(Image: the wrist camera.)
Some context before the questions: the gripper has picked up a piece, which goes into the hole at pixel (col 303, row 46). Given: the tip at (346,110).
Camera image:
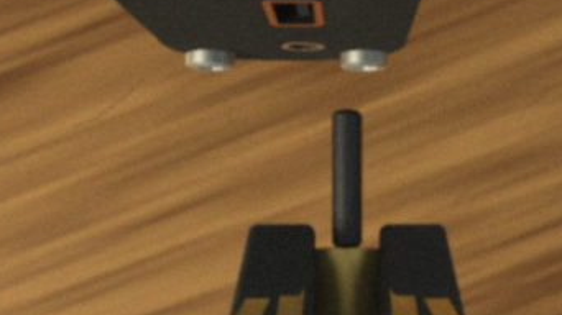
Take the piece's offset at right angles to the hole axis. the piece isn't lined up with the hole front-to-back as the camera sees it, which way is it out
forward, toward the camera
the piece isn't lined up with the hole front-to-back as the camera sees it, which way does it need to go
back, away from the camera
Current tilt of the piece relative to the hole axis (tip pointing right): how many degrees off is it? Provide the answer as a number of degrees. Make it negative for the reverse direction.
0
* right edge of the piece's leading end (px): (357,110)
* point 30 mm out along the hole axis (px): (302,262)
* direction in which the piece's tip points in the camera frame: [0.00, -1.00, 0.03]
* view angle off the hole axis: 80 degrees
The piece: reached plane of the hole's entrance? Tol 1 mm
no
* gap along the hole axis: 10 mm
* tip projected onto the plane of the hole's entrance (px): (346,36)
